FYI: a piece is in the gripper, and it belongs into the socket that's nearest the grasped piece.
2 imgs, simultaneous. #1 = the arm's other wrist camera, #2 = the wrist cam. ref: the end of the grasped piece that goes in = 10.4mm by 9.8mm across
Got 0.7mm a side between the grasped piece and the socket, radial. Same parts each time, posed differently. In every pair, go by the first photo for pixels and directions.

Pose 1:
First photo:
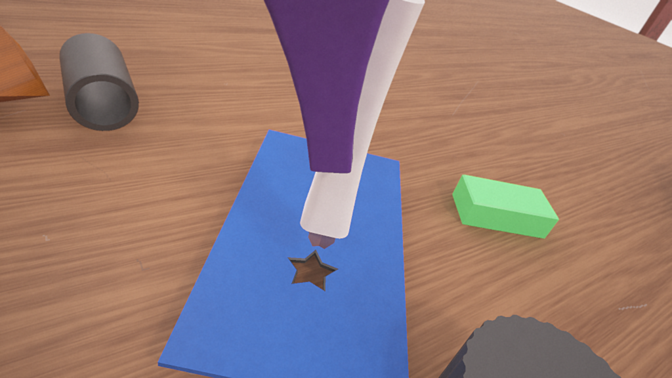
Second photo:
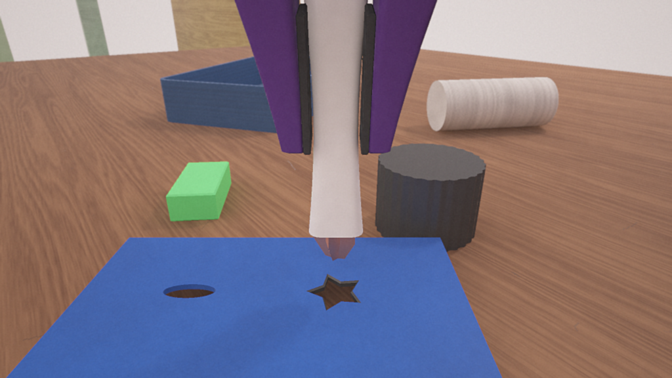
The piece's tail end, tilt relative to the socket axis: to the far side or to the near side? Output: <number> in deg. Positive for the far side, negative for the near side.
0
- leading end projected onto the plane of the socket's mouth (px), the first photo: [311, 269]

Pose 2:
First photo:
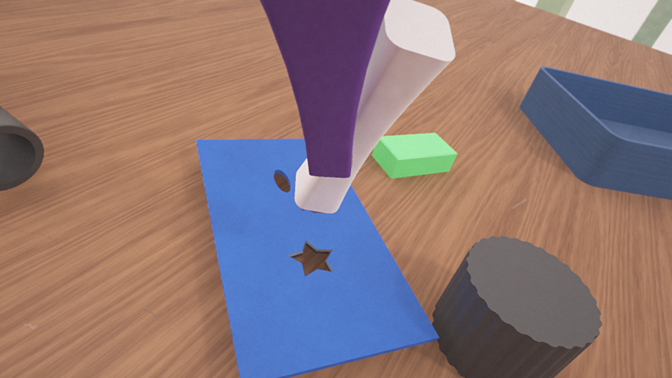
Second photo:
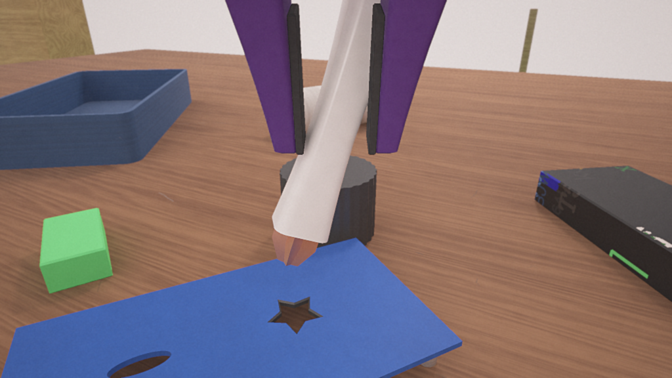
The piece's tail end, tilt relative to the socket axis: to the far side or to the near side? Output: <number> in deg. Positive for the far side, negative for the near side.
-19
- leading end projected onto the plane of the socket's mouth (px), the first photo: [296, 253]

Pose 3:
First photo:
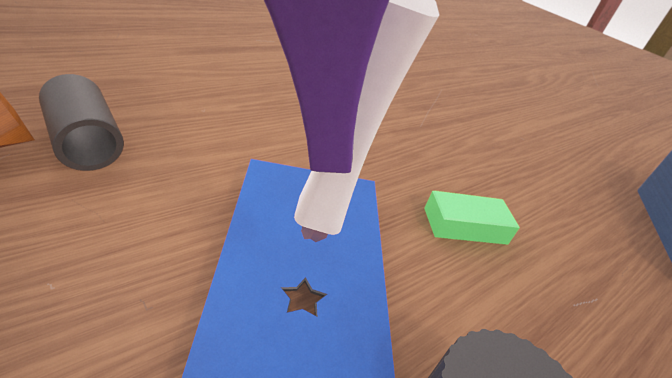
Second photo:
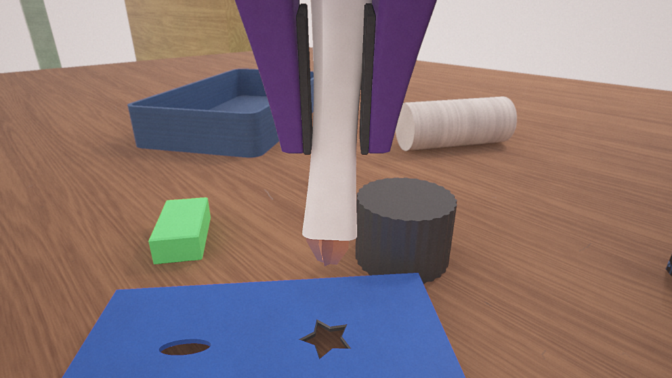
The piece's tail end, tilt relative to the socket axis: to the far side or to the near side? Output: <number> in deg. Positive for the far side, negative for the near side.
-3
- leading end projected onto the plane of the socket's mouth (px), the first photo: [295, 297]

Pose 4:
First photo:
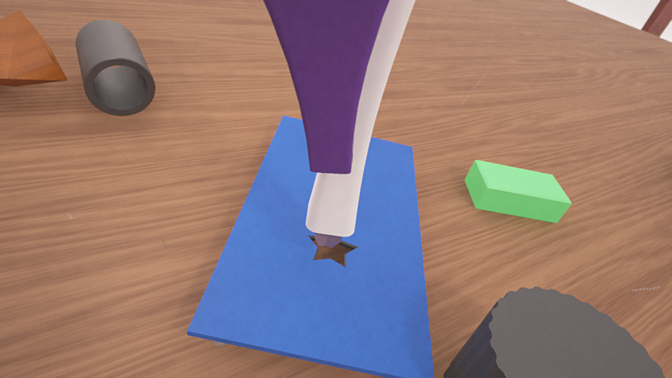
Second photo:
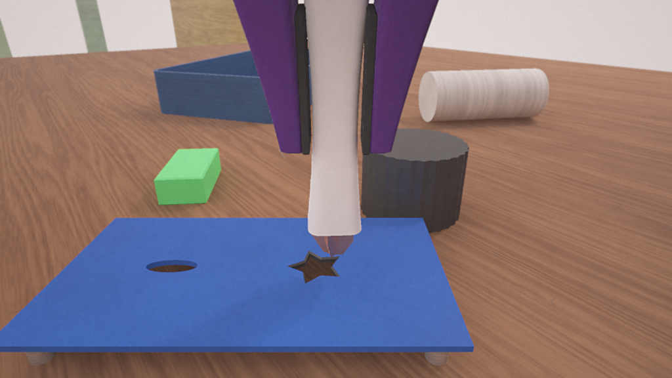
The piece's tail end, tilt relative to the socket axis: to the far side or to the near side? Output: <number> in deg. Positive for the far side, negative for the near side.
-1
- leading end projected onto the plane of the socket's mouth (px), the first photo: [321, 257]

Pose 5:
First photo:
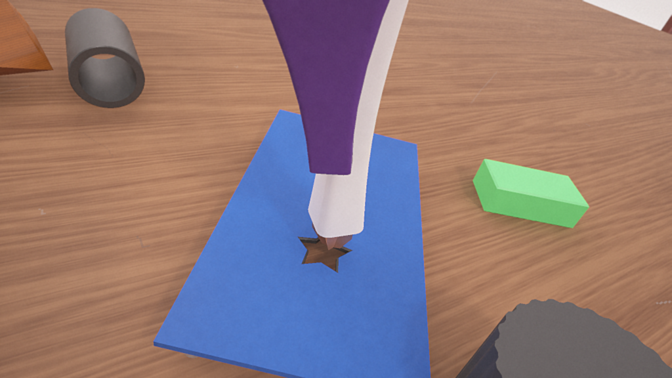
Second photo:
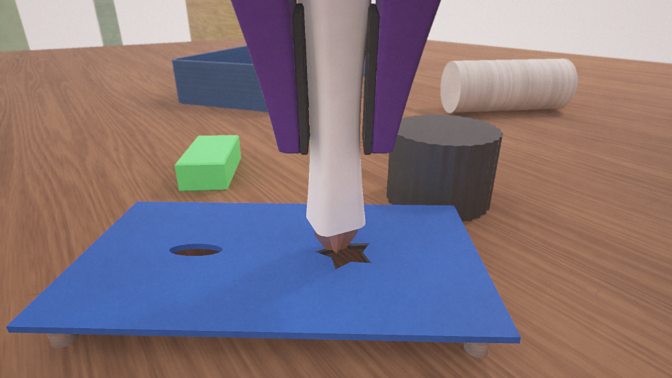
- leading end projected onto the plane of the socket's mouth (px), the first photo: [331, 244]

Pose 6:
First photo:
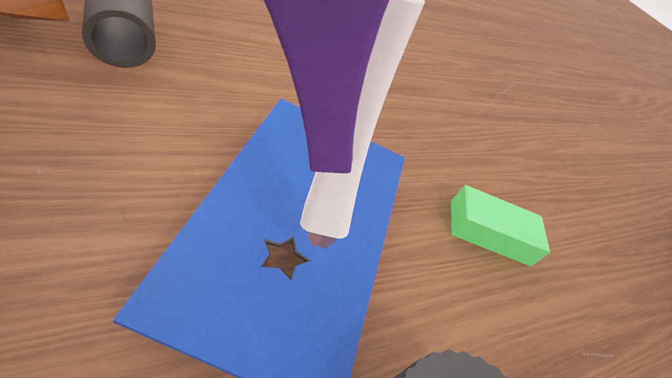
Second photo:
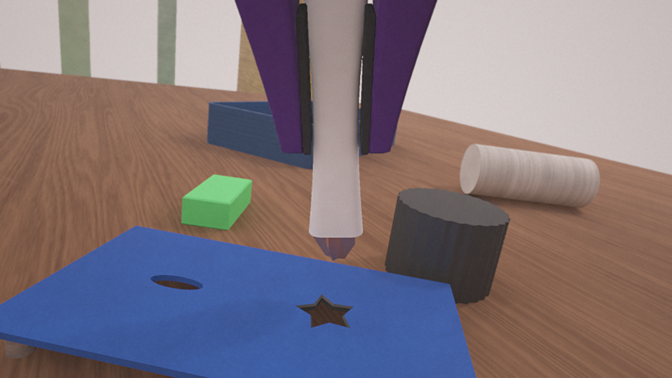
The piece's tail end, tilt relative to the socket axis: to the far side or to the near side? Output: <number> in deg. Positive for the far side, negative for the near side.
6
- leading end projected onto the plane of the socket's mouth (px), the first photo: [306, 265]
